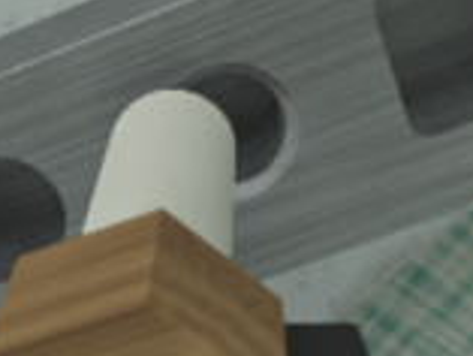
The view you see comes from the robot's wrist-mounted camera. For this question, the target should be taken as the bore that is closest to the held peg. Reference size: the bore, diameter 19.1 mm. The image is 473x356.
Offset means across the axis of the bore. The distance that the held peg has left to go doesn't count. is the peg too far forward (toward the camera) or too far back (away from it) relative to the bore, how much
too far forward, 3.3 mm
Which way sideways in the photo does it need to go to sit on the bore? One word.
right
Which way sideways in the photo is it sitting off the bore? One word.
left
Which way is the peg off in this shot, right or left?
It's off to the left.
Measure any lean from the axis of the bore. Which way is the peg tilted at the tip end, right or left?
Right
